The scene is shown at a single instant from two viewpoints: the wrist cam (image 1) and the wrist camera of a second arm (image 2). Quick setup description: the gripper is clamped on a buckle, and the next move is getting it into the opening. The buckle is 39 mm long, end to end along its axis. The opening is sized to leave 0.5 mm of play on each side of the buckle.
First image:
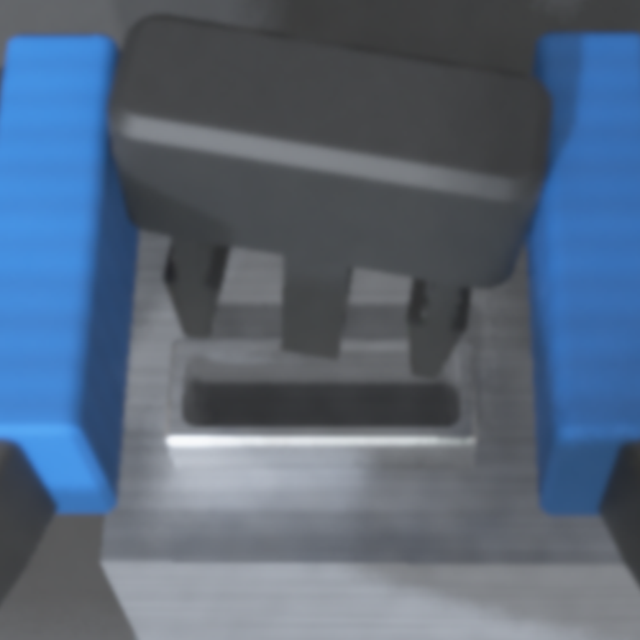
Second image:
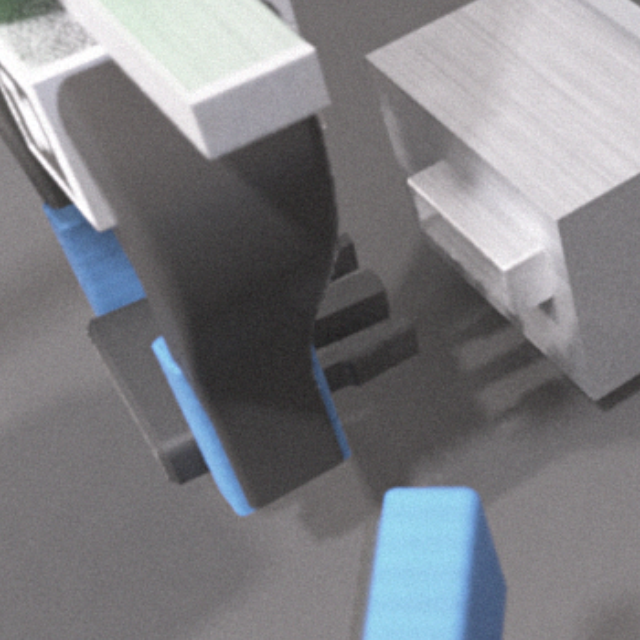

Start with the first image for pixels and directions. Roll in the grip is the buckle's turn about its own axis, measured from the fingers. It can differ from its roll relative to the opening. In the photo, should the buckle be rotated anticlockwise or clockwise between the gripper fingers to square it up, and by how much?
It should be rotated 9° anticlockwise between the fingers.
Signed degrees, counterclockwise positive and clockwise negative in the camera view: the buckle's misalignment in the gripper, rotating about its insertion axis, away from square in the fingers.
-9°
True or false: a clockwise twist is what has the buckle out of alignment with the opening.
True
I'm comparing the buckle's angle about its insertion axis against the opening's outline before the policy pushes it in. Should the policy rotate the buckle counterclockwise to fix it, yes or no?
Yes.
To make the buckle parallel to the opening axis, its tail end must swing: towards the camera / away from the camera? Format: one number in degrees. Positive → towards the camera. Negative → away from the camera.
-4
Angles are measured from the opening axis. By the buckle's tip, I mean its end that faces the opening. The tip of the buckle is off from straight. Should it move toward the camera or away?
toward
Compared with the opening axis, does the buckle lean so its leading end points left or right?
left
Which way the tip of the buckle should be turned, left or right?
It should be turned to the right.
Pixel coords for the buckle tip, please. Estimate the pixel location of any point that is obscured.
(315,322)
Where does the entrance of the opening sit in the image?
(321,388)
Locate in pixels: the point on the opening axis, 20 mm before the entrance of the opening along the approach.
(311,290)
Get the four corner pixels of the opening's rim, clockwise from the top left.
(185,351), (459,351), (461,428), (180,427)
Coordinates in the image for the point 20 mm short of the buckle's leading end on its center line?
(323,221)
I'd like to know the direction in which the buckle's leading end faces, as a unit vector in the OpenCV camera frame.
[-0.04, 0.50, 0.87]
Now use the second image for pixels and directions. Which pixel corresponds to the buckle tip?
(382,292)
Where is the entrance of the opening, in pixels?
(460,247)
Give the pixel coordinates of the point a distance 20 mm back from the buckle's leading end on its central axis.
(254,348)
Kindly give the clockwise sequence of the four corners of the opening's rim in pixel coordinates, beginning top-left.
(411,189), (500,271), (510,308), (422,225)
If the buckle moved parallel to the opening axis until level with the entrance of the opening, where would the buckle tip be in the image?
(460,248)
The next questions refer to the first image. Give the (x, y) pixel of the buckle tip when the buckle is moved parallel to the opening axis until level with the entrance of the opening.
(322,386)
